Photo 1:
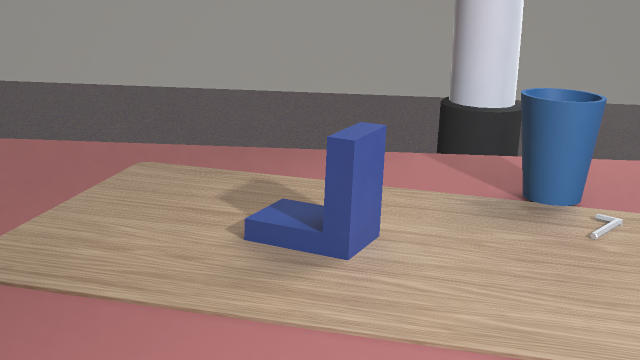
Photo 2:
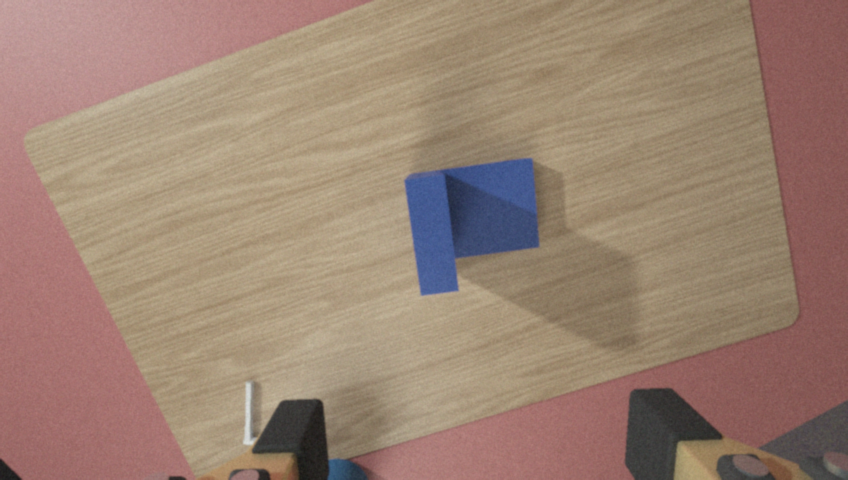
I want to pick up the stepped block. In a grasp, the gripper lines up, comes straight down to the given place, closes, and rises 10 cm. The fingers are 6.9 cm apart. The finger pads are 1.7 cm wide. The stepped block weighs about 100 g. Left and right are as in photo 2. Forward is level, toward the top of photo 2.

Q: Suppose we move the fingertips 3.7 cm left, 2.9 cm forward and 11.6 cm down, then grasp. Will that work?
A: No

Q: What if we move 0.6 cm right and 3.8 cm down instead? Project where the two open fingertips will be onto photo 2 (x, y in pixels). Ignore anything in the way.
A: (372, 357) and (584, 350)

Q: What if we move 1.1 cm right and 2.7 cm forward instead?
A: (372, 325) and (689, 315)

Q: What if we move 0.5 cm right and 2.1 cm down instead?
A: (364, 386) and (607, 378)
